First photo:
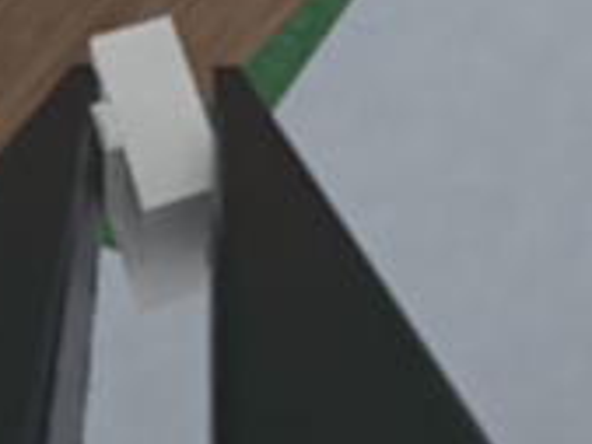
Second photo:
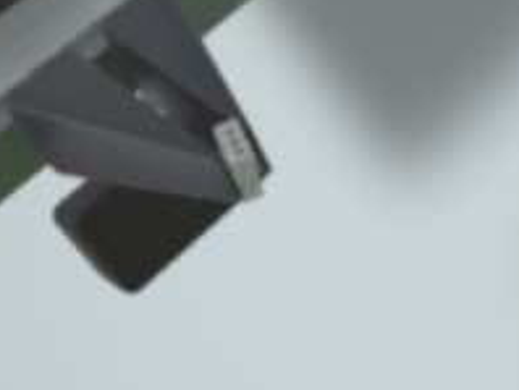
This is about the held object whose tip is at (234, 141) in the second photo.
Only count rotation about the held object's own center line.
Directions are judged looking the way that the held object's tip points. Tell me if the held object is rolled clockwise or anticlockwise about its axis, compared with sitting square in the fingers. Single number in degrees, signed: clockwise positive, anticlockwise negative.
-20
